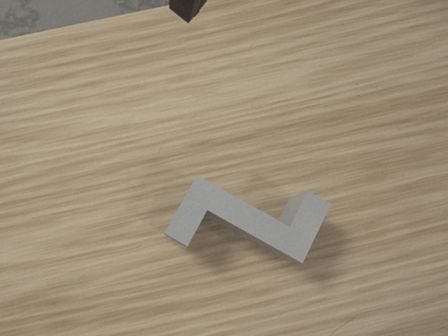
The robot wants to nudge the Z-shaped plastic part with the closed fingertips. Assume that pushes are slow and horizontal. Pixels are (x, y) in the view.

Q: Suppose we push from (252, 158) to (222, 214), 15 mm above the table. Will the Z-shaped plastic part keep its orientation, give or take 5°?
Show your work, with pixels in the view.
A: In the view, it goes mostly down.
The center of mass is at (242, 219).
The push's line passes left of the center of mass.
Pushing down, left of the center of mass, turns it counterclockwise.
Answer: No.
